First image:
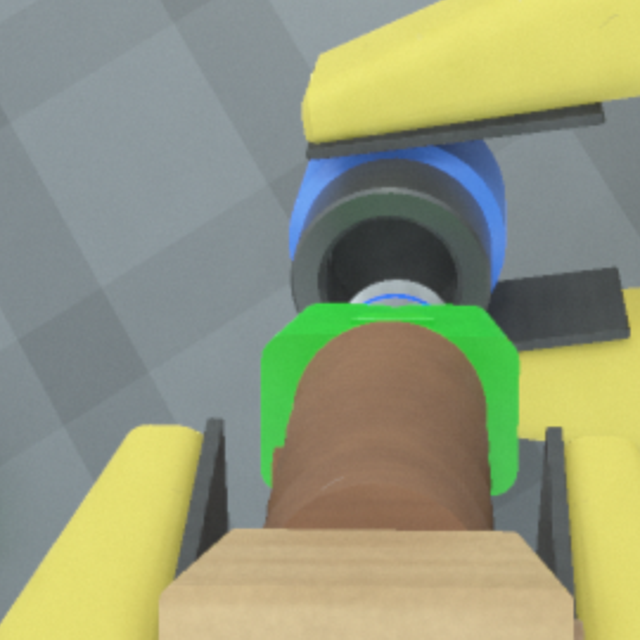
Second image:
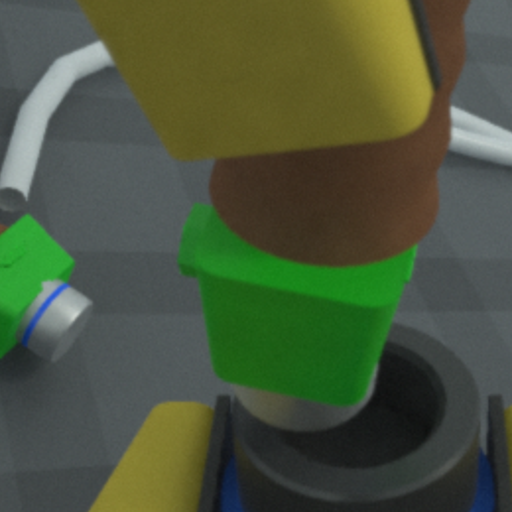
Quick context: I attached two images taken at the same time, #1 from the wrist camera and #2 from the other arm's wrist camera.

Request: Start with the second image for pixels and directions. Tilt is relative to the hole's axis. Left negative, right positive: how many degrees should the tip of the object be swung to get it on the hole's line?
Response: 7°
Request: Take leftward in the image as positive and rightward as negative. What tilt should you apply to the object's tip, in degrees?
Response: -7°
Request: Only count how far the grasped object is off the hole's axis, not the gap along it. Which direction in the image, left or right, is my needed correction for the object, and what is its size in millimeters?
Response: Right, 4.6 mm
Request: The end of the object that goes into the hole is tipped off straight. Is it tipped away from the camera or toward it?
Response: away
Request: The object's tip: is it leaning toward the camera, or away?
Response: away
